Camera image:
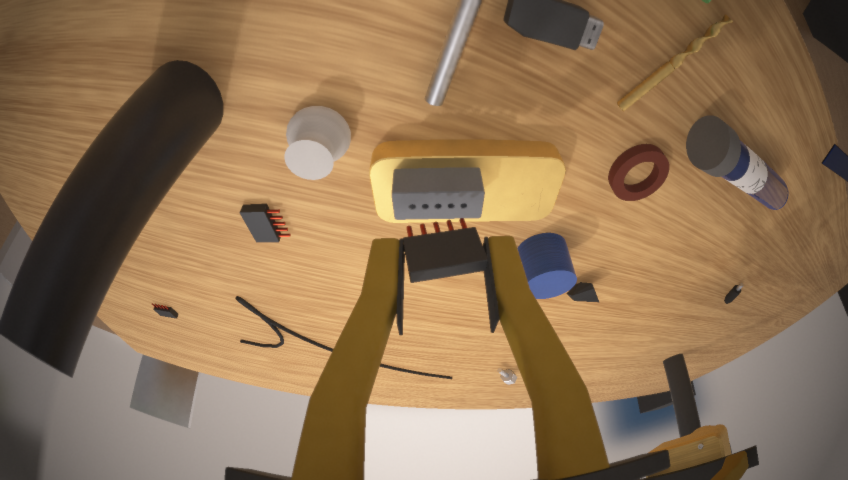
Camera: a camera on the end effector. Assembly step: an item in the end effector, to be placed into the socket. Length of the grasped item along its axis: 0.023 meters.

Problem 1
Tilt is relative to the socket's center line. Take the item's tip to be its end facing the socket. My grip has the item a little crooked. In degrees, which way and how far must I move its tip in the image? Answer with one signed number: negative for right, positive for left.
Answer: -10°
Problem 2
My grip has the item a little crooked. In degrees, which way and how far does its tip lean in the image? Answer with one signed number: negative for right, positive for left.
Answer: 10°
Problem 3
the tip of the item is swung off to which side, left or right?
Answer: left
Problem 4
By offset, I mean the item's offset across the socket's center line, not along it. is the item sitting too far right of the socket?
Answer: no
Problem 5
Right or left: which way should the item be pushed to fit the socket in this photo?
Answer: It should be pushed to the right.
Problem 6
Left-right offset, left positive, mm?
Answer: 1 mm
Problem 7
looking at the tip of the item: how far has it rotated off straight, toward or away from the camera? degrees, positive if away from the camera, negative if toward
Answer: +4°
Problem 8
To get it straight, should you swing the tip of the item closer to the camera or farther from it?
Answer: closer
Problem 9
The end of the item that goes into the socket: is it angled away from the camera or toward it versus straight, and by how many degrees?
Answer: Away from the camera, 4°
